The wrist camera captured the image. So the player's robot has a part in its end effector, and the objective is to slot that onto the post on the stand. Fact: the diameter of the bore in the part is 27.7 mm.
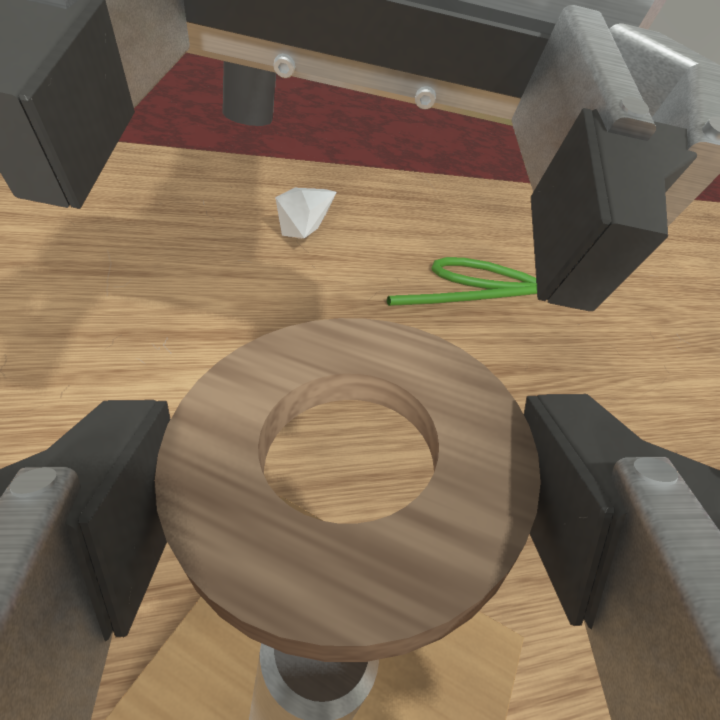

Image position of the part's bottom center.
(349, 464)

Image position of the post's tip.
(322, 645)

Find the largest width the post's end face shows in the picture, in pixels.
105

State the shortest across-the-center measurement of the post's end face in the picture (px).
95

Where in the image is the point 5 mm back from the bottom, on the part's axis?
(348, 446)

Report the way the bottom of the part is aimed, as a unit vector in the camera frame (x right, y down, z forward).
[-0.01, 0.70, 0.71]

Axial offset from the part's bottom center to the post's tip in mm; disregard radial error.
19.5 mm

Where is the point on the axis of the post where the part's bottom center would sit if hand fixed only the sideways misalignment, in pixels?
(343, 590)

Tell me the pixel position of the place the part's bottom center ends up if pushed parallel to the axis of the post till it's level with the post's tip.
(331, 527)

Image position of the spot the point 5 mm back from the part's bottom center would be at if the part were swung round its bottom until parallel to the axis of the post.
(354, 445)

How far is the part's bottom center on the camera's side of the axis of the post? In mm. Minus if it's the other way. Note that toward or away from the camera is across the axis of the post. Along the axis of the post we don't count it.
-20.1

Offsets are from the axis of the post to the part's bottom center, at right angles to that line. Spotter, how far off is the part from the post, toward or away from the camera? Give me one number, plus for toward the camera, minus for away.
-20.1 mm

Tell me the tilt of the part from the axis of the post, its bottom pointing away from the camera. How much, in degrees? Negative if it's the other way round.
+7

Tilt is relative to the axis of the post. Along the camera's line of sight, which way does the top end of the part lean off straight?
Toward the camera
